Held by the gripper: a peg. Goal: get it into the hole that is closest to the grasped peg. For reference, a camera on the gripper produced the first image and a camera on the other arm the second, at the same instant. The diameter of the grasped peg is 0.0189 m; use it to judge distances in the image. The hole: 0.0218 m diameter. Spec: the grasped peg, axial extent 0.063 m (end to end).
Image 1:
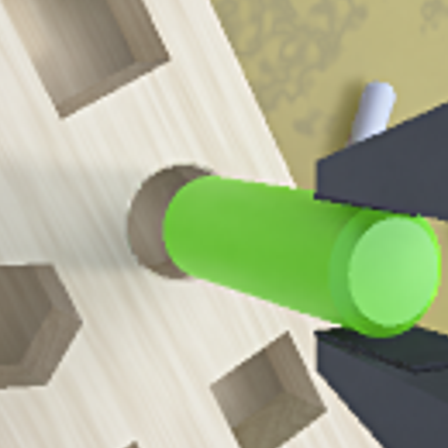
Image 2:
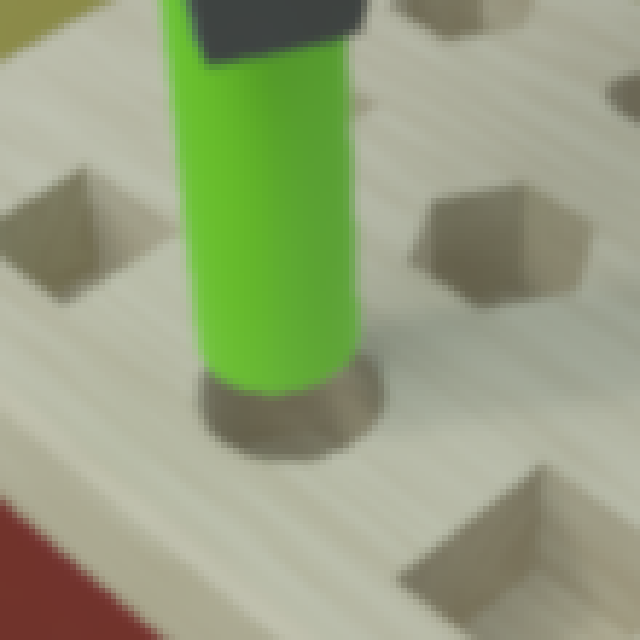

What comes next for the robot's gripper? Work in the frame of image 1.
Shift the peg 1 mm towards the camera. Then guide it straight in.

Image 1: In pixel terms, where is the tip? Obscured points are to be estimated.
(206, 226)

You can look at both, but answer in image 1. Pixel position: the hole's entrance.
(182, 222)

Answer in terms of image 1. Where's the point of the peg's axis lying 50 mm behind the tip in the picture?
(347, 260)

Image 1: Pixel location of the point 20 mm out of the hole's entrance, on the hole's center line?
(227, 233)

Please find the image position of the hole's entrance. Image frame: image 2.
(292, 391)

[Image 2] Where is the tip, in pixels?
(278, 345)

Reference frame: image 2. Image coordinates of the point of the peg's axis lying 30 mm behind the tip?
(263, 140)

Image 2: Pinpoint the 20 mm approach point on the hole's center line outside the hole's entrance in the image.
(285, 263)

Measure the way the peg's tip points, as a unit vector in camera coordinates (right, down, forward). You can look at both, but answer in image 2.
[0.08, 0.71, 0.69]

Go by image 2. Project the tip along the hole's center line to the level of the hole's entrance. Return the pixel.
(281, 393)

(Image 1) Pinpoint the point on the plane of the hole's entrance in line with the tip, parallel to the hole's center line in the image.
(189, 221)

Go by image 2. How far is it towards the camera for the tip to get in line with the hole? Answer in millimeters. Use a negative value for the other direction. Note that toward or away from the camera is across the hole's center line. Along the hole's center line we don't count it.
0
